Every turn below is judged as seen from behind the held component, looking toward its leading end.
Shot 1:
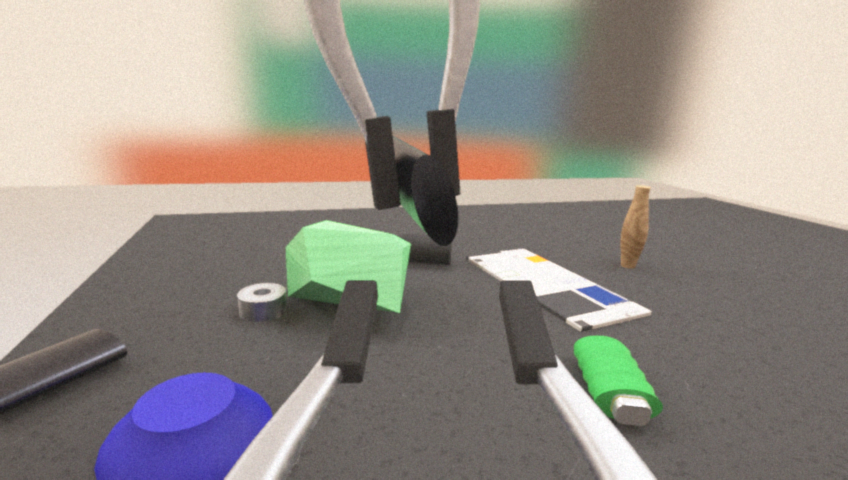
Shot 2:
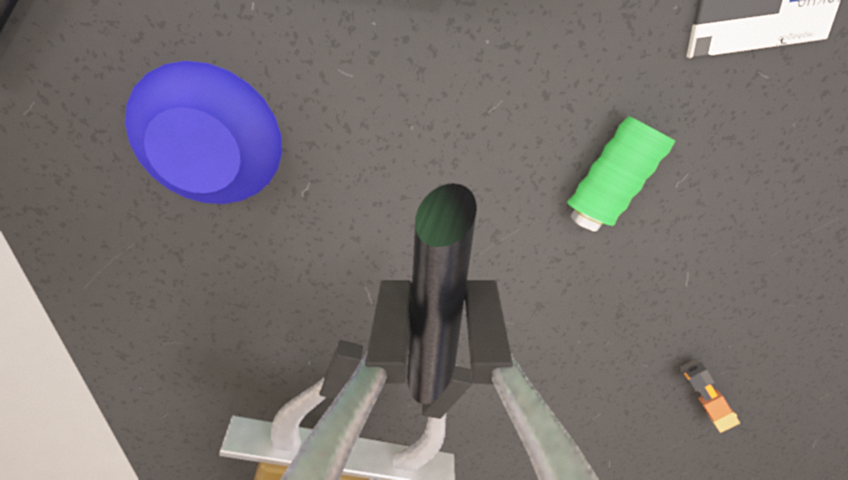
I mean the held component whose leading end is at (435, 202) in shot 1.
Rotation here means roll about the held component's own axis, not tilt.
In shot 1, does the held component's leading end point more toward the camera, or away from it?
toward
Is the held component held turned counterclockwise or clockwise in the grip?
clockwise
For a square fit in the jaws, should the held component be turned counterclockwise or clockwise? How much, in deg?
11° counterclockwise
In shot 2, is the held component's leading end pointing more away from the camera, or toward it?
away
